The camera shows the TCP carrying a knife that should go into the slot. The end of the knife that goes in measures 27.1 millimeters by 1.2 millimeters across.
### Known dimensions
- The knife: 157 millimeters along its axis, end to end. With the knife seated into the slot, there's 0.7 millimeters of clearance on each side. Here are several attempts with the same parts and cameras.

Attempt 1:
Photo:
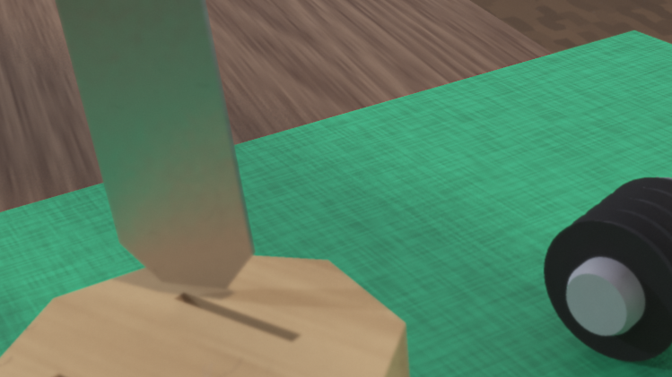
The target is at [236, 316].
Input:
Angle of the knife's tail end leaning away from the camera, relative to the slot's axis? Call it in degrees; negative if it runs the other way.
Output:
0
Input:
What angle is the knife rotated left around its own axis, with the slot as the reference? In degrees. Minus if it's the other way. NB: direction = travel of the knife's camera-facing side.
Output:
-16
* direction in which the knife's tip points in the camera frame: [0.09, 0.86, 0.50]
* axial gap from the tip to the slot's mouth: 3.3 mm

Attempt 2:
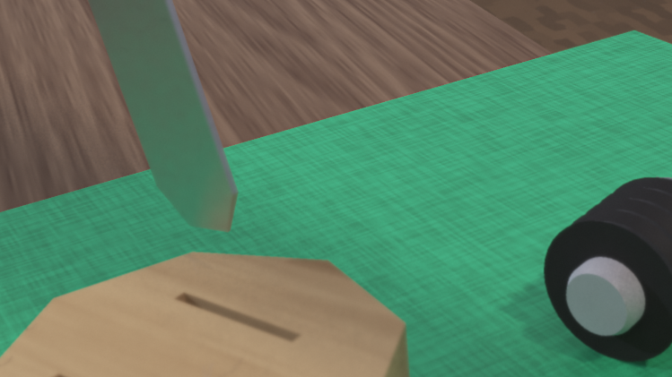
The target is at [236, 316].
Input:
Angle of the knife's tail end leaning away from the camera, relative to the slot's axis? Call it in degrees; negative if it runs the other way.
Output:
11
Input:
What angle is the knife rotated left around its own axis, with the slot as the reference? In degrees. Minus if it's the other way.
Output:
11
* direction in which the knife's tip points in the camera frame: [0.26, 0.90, 0.34]
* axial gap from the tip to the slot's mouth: 9.8 mm

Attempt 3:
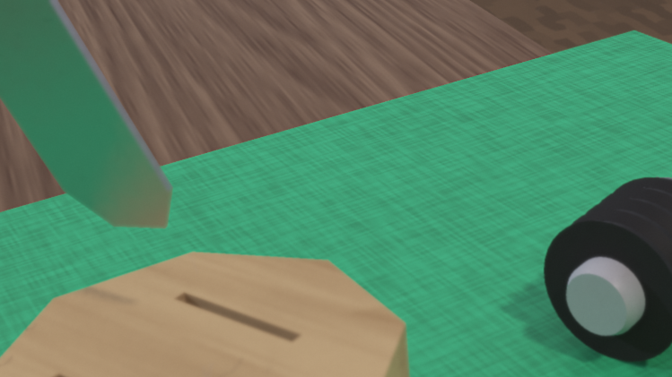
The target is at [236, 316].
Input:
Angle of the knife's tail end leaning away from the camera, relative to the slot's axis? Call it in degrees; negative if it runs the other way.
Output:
0
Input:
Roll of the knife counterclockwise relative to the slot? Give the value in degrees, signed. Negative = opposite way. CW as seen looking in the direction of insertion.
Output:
3
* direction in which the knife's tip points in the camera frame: [0.37, 0.76, 0.54]
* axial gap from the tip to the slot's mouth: 19.9 mm
